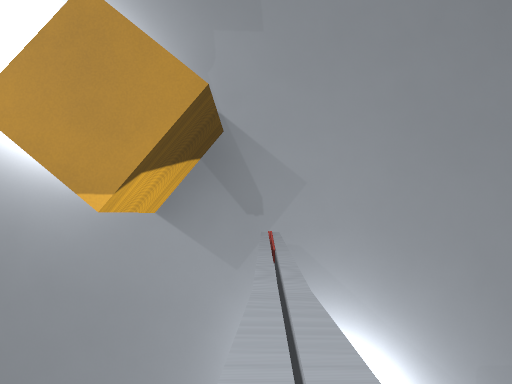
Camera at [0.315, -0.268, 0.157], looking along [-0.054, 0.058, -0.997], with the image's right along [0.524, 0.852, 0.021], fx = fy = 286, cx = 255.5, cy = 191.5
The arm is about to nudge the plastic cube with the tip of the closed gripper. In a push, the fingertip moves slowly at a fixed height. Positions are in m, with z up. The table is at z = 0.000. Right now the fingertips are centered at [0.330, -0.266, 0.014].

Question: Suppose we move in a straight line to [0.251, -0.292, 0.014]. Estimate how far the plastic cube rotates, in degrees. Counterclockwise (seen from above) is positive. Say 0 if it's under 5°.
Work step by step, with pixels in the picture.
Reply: The push goes from [269, 237] to [142, 132].
In the picture, it goes mostly left.
The center of mass is at [126, 121]. Projected to the push's height, it's at [139, 131].
The push's line passes through the center of mass.
Pushing left, through the center of mass, slides it with almost no turn.
Answer: 0
